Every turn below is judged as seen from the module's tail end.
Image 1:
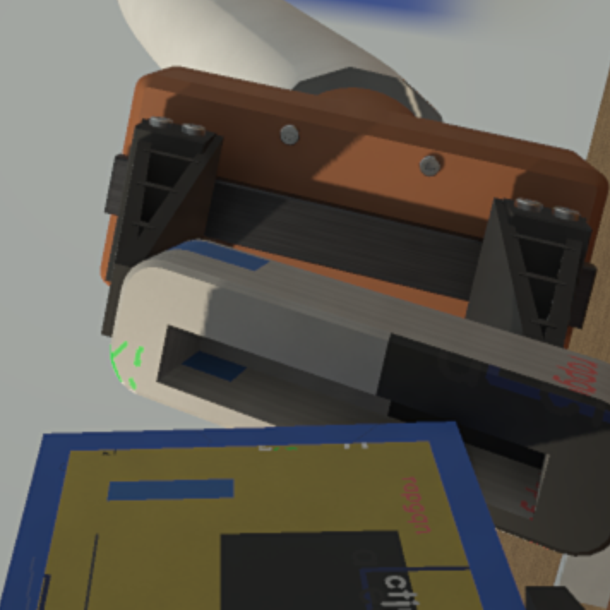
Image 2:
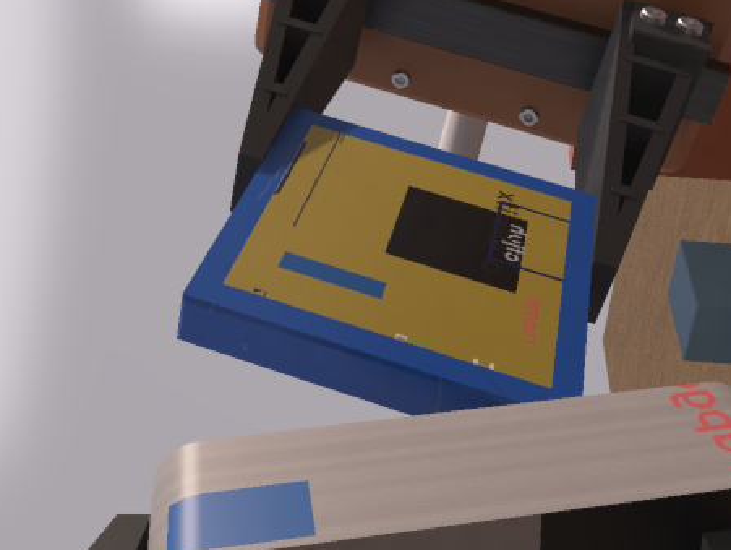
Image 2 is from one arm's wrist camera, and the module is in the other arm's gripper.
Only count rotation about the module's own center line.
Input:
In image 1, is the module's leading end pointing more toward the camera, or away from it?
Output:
away
